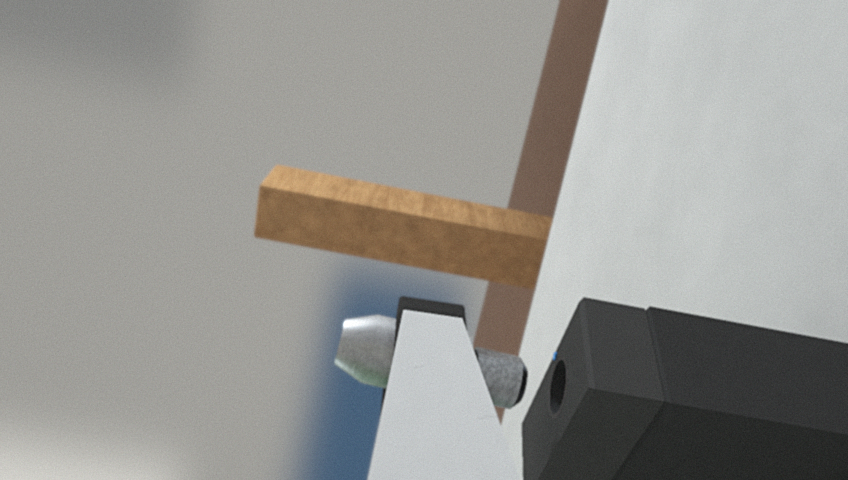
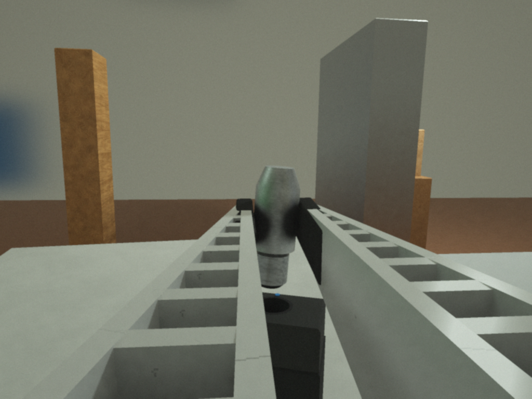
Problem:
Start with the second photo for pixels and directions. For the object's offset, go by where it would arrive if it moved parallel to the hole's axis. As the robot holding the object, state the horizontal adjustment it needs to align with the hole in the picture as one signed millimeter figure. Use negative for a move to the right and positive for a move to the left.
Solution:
-1.2 mm
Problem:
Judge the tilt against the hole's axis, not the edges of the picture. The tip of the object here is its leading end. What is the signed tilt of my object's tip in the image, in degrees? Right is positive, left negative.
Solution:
-4°
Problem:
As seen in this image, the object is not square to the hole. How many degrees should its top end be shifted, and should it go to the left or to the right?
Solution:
4 degrees, to the left
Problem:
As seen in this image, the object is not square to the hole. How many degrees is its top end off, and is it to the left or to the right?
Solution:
4 degrees, to the right
